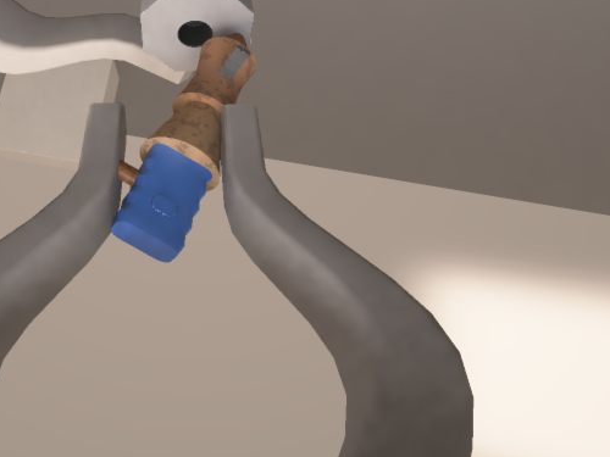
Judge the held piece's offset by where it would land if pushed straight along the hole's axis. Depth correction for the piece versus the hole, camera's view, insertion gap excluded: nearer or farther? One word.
nearer

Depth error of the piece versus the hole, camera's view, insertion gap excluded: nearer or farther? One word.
farther

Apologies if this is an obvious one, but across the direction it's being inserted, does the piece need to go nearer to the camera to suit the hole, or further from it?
nearer

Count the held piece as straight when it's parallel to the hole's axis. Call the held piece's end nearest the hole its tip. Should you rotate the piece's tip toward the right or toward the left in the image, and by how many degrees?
Toward the left, 22°

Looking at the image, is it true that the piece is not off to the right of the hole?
No

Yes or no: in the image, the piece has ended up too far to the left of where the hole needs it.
No

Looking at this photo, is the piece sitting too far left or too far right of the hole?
It's sitting too far right.
